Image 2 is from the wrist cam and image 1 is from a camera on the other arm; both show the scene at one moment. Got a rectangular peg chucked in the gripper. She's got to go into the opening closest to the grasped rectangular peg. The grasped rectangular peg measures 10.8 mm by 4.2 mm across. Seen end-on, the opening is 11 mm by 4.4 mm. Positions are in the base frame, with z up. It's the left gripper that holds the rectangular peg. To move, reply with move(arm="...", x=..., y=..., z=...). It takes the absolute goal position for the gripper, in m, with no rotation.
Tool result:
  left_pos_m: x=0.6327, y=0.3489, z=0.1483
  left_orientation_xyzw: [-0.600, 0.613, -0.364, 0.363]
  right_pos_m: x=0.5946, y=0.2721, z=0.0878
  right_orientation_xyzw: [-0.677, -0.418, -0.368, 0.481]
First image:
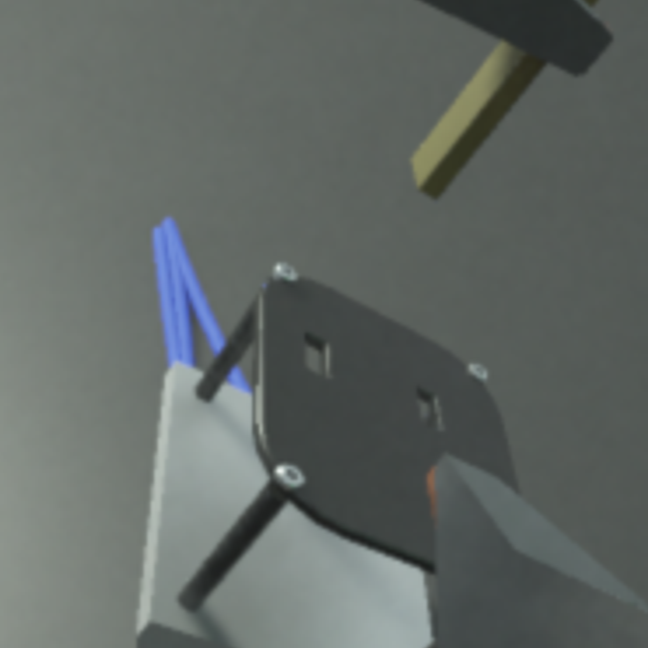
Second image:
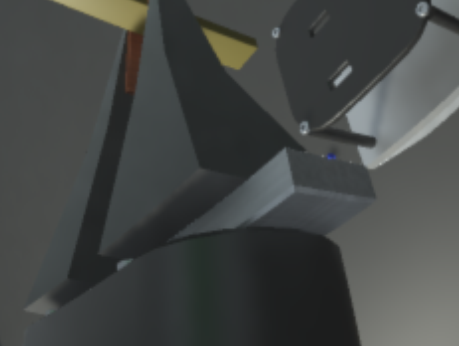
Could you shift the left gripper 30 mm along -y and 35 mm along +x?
move(arm="left", x=0.6677, y=0.3189, z=0.1483)
